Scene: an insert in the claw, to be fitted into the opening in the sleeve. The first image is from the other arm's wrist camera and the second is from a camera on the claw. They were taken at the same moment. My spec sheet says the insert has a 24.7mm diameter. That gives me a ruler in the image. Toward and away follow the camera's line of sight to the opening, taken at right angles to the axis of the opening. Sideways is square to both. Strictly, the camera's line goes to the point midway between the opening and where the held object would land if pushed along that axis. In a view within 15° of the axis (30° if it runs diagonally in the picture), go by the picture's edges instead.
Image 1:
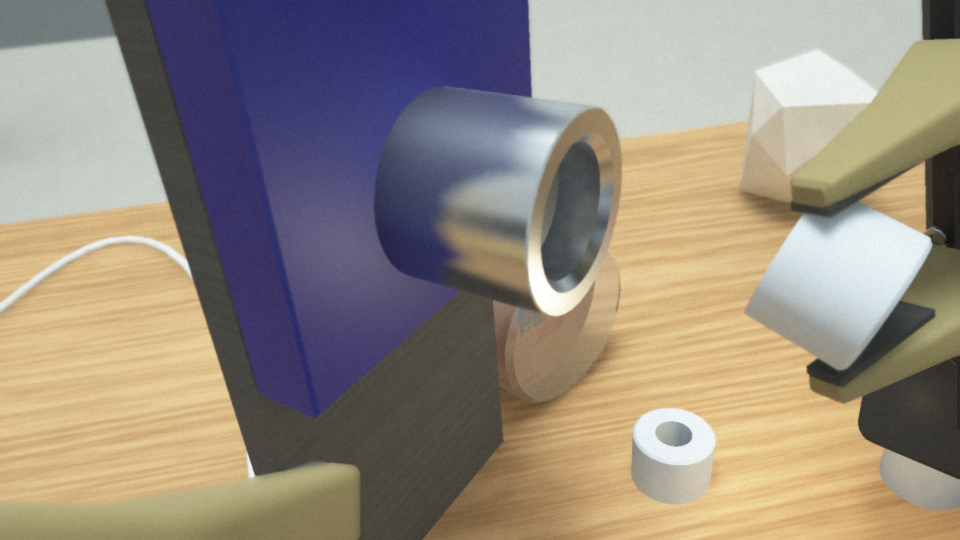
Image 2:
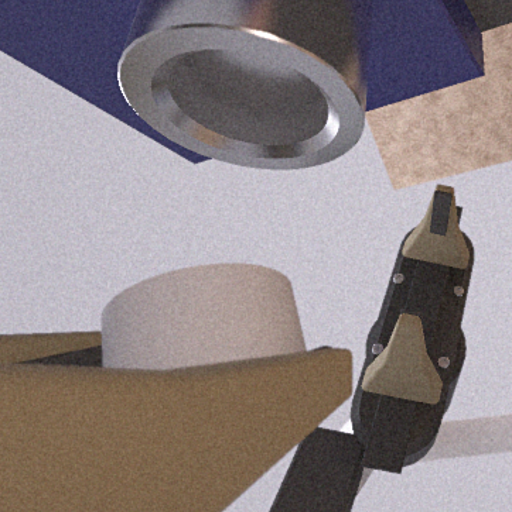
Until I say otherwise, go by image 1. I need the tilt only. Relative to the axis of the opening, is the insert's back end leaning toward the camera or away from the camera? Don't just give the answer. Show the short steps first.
If it were straight, the insert would be seen about 82° from end-on
It's seen about 86° from end-on
Its back end leans 86 - 82 = 4° away from the camera, so its leading end points toward the camera
Answer: Away
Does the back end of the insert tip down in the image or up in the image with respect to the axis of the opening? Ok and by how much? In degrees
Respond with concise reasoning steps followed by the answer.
Leading end at (785,251)
10 mm back along its center line: (842,282)
If it were straight, that would be at (850,264)
The difference has a component of 19.4 px down in the image
At about 6.26 px/mm, that's 19.4 / 6.26 = 3.1 mm
Its back end leans asin(3.1 / 10) = 18° that way, so its leading end points up in the image
Answer: Down, 18°
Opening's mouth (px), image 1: (579,214)
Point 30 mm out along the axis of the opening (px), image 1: (739,247)
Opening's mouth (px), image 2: (250,111)
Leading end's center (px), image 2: (204,306)
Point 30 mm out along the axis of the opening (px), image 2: (222,264)
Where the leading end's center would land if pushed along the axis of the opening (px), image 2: (243,108)
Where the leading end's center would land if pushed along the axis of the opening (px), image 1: (582,209)
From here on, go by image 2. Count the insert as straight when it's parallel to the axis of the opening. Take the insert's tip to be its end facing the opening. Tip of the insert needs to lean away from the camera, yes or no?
No
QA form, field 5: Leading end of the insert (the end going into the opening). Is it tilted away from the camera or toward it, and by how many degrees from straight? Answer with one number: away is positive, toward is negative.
10°
